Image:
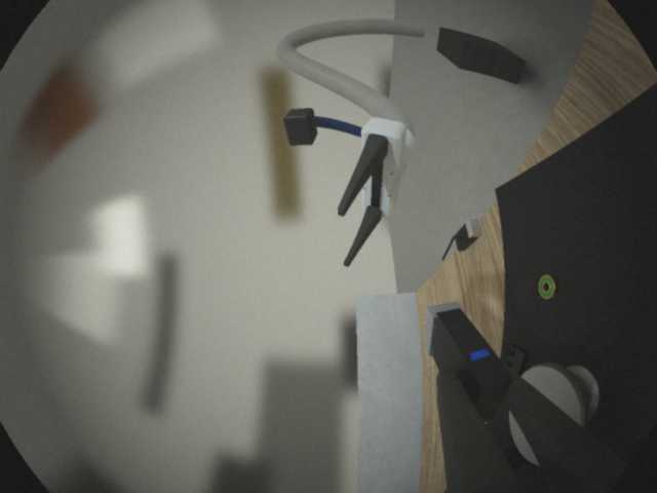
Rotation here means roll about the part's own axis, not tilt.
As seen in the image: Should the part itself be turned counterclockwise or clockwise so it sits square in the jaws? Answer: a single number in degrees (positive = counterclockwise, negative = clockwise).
-7.7
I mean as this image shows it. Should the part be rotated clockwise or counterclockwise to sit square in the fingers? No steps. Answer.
Clockwise
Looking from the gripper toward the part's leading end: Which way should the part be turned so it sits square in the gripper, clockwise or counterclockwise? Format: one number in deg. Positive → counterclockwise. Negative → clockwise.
-7.7
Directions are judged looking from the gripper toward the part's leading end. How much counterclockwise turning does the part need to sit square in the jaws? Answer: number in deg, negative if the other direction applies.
-7.7
